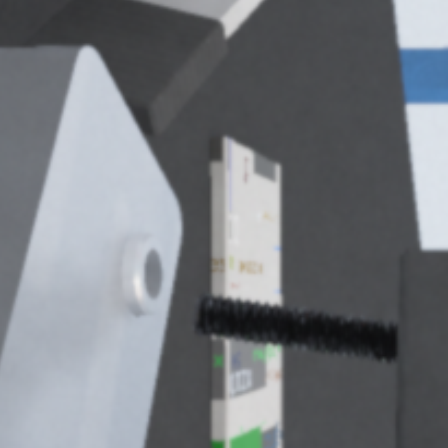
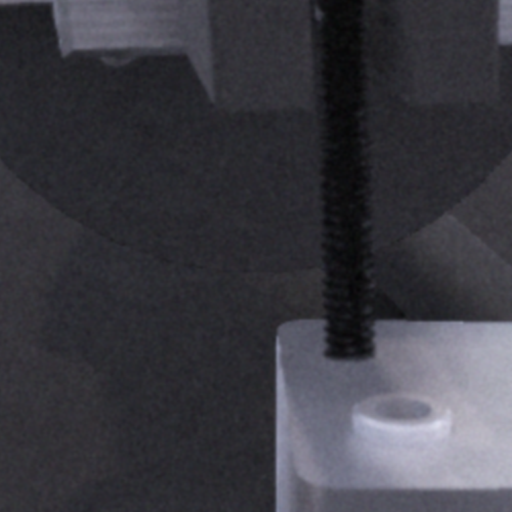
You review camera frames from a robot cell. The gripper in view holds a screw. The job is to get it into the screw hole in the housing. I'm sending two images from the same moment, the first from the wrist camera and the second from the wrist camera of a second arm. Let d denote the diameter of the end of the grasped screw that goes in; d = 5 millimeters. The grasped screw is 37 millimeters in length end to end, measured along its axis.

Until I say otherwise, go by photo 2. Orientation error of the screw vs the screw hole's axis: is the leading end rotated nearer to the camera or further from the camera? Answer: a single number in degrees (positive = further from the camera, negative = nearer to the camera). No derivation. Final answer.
-8

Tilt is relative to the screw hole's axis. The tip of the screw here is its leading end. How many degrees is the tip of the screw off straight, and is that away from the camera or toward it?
8°, toward the camera

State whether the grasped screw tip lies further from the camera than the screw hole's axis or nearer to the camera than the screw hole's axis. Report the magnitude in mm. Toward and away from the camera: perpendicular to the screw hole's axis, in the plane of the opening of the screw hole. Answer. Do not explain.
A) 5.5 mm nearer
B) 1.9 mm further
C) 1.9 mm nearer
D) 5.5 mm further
B

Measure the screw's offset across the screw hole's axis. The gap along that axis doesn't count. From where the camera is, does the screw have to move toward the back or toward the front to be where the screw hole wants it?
front

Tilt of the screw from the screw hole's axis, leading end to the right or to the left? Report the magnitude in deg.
Right, 3°

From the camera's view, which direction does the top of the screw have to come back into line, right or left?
Right

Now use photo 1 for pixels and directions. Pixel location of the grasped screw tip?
[200, 313]

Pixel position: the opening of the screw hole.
[153, 274]

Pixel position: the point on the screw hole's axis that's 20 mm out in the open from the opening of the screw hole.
[335, 274]

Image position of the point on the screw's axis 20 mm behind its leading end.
[375, 339]

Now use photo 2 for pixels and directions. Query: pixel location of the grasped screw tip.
[350, 356]

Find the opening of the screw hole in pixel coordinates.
[402, 409]

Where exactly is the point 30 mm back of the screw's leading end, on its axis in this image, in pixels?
[342, 16]

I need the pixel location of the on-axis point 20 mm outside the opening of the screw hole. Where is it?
[411, 195]

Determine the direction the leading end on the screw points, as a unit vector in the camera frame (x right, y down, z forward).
[-0.02, 0.95, 0.30]

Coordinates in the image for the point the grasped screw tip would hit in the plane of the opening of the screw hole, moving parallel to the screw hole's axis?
[348, 399]

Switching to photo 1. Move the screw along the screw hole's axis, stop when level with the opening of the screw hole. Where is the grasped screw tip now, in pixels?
[163, 313]

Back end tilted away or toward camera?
toward

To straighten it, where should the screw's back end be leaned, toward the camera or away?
It should be leaned away from the camera.

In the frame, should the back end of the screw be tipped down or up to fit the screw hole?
up

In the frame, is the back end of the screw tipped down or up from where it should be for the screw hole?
down
